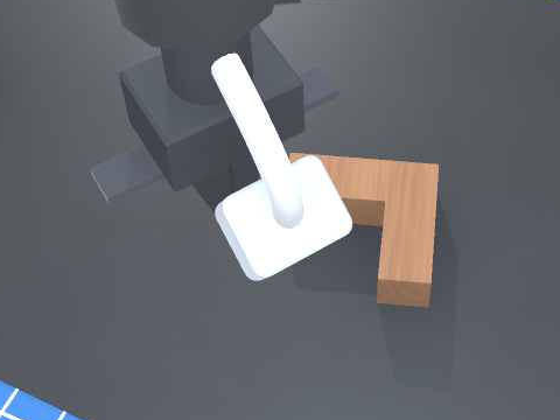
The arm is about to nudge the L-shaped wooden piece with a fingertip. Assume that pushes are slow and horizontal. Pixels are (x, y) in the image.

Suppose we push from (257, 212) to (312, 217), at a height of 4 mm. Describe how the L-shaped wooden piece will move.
It slides along with almost no turn.
